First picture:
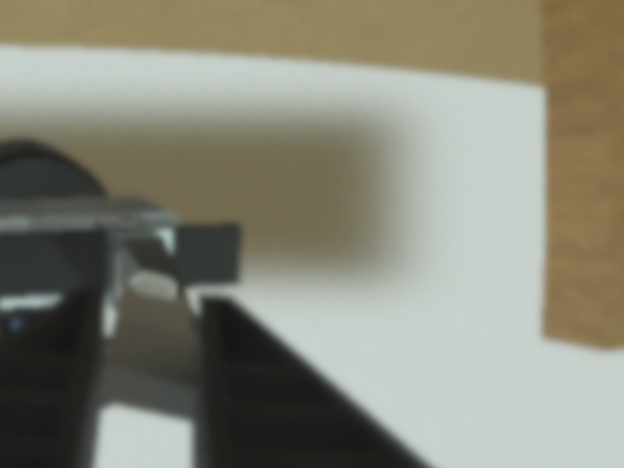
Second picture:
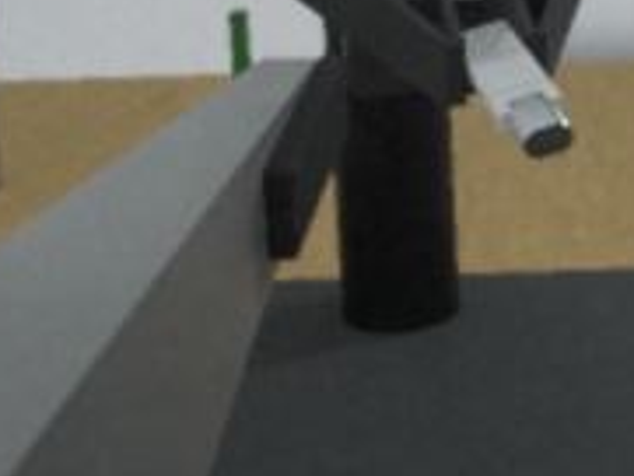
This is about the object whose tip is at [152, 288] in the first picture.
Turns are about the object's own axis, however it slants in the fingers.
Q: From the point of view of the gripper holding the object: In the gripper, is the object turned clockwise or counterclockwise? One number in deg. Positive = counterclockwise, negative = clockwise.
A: -11

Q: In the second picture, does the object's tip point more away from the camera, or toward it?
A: toward

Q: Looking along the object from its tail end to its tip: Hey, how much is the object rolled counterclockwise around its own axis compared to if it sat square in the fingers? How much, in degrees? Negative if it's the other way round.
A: -11
